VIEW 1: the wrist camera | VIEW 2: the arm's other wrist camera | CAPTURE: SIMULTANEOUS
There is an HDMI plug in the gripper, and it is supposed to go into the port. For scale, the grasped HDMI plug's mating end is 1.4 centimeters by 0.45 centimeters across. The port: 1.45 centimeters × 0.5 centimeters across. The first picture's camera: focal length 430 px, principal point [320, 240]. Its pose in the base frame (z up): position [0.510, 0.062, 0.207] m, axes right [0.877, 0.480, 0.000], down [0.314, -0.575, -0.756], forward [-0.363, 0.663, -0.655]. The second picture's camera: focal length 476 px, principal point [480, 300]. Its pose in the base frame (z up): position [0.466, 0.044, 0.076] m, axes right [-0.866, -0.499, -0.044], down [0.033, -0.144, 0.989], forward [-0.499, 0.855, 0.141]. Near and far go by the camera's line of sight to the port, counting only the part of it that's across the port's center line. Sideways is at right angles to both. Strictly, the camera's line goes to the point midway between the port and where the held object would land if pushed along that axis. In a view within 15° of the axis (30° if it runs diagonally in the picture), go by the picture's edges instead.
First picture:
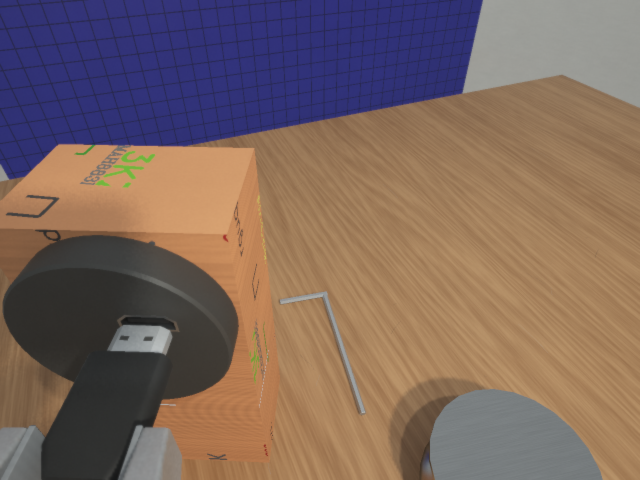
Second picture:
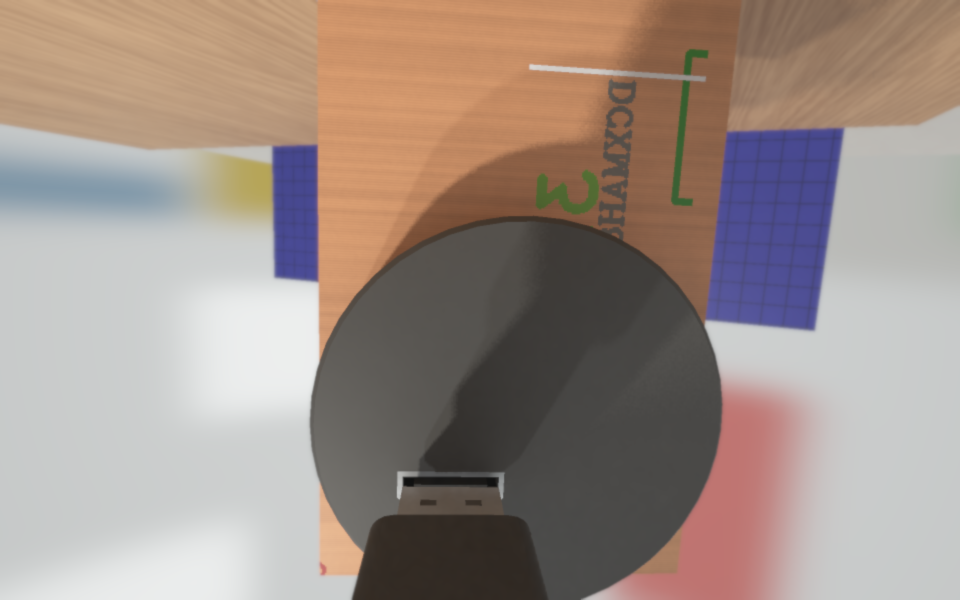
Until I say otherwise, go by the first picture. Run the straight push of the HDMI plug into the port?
Yes. It's lined up and straight, so guide it straight in.
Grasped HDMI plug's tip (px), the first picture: [144, 330]
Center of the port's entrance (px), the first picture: [147, 323]
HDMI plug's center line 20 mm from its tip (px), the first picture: [114, 401]
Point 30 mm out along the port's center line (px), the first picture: [99, 434]
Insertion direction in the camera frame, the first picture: [0.04, -0.65, 0.76]
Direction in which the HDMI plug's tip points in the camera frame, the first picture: [0.04, -0.65, 0.76]
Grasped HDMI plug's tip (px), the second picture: [450, 500]
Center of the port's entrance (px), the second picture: [450, 491]
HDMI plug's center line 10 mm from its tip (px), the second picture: [450, 545]
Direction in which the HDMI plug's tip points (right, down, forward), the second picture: [-0.06, -0.14, 0.99]
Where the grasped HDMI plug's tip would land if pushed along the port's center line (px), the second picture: [450, 491]
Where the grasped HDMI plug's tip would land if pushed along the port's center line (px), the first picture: [147, 323]
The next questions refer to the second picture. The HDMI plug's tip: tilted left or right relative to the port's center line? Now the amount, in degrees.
0.1 degrees right
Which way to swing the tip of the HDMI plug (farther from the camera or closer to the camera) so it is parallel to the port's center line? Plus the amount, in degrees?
0.0 degrees
